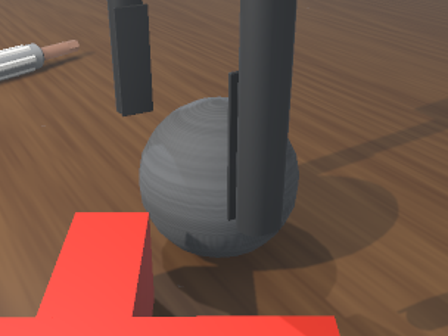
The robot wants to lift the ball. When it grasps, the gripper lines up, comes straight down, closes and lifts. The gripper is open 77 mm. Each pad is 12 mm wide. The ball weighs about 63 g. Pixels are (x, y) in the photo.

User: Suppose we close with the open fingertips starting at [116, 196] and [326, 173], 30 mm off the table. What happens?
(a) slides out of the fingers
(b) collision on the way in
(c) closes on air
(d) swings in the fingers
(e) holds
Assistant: e
